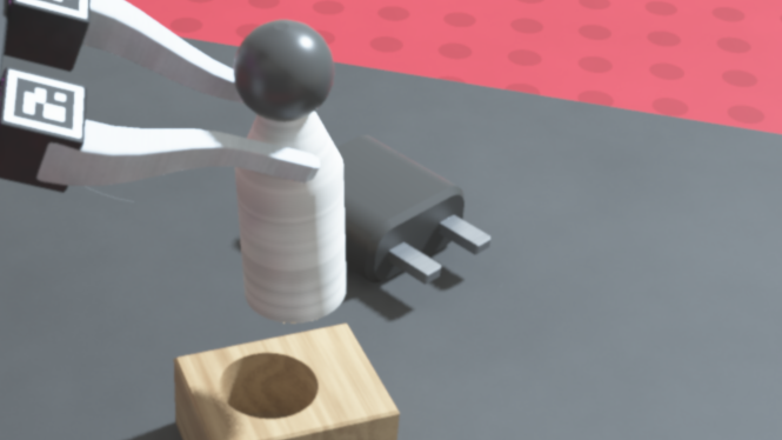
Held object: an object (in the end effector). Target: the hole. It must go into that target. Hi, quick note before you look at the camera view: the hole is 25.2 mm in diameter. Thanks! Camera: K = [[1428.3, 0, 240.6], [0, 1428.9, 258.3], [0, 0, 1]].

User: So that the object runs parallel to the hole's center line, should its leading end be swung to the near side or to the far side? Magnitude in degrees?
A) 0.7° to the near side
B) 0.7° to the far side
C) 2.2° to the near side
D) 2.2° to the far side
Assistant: C

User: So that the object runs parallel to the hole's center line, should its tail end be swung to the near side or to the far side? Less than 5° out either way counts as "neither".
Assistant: neither
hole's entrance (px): (268, 384)
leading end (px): (294, 291)
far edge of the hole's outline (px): (270, 352)
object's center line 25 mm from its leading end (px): (290, 208)
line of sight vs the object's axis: 49.9°
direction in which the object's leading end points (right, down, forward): [0.06, 0.78, 0.63]
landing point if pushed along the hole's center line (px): (291, 383)
